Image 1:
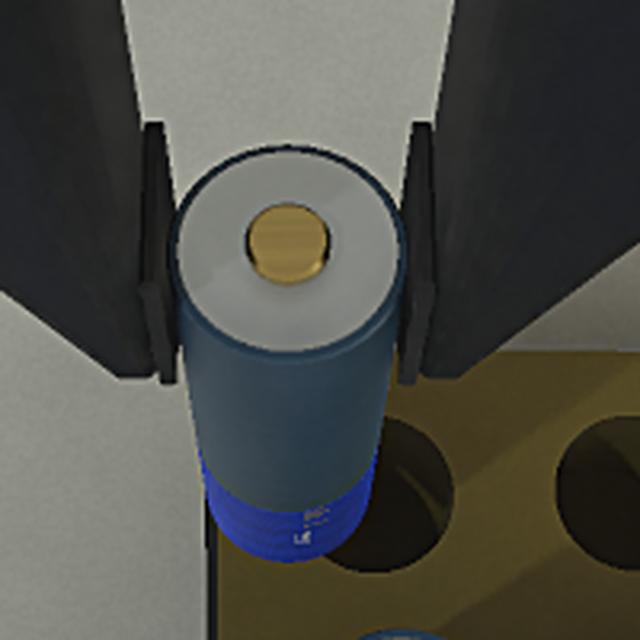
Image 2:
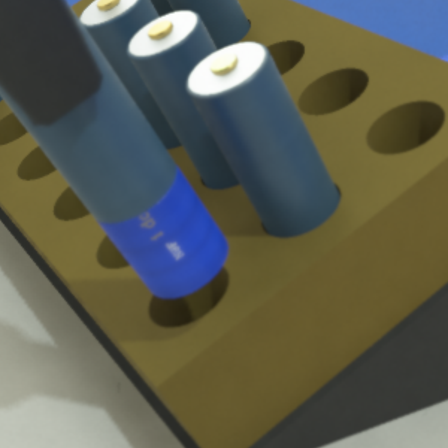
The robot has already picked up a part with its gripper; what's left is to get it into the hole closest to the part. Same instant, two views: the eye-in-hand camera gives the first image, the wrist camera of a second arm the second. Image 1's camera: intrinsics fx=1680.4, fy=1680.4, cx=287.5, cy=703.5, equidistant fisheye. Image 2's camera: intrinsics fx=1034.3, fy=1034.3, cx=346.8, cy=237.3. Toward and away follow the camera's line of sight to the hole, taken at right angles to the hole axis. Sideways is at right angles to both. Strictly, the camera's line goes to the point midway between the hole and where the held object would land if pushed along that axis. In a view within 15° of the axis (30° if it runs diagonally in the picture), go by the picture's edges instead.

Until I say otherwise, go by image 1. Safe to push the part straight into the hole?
No. Tilt the part's back end 2° toward the bottom of the picture, pivoting on its tip. Move the part 8 mm to the right and 2 mm toward the top of the picture. Then slide it straight in.
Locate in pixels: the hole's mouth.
(373, 493)
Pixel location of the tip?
(287, 484)
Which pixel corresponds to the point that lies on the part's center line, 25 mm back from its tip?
(287, 389)
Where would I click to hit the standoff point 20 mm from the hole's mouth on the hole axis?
(385, 435)
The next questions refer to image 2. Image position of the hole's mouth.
(188, 293)
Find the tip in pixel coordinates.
(188, 265)
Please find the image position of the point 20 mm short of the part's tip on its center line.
(123, 173)
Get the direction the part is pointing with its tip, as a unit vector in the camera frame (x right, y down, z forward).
[0.39, 0.69, 0.62]
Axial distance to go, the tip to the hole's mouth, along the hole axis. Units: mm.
10 mm
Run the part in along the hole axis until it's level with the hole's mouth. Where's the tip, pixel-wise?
(216, 308)
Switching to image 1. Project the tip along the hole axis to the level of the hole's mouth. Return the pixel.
(287, 510)
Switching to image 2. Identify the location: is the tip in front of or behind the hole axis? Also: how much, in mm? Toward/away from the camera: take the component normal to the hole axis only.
8 mm in front
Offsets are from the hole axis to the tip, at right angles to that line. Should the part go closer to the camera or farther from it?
Farther
